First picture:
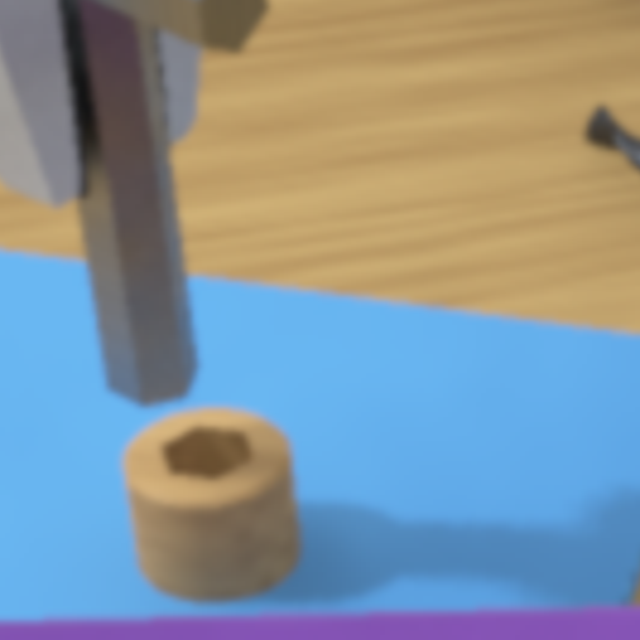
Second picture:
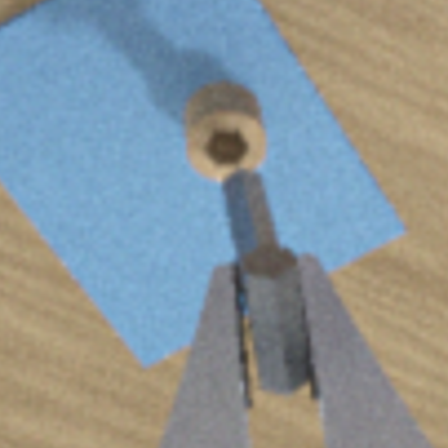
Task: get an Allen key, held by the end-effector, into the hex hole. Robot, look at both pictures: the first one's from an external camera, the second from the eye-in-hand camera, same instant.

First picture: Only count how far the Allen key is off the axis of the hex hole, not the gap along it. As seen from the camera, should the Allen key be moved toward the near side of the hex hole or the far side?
near
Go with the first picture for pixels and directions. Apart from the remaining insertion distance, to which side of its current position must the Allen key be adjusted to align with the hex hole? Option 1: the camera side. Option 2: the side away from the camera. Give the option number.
1
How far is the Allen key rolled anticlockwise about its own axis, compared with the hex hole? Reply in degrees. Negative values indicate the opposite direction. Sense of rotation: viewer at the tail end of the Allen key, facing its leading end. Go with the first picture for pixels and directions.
-24
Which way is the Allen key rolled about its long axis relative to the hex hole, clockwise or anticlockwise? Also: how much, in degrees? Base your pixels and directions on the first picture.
24° clockwise
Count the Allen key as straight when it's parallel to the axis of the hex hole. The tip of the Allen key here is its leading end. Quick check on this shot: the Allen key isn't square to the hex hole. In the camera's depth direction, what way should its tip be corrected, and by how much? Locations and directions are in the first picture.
Toward the camera, 4°
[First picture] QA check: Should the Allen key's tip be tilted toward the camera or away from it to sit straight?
The tip should be tilted 4° toward the camera.
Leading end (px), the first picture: (153,382)
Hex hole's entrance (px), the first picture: (207,452)
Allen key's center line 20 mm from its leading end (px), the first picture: (118,142)
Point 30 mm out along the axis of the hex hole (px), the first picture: (159,76)
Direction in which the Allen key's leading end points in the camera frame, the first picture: [-0.04, 0.70, 0.72]
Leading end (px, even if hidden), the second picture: (242,186)
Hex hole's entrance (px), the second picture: (226,148)
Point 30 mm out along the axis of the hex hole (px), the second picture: (242,285)
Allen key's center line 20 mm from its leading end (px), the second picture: (261,271)
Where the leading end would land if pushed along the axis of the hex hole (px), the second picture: (239,163)
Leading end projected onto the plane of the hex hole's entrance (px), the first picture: (163,448)
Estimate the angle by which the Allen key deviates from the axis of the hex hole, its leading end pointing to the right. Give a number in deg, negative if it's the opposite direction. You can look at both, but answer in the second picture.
-3
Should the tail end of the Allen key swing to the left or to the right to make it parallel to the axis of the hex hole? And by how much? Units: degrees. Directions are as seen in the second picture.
3° left
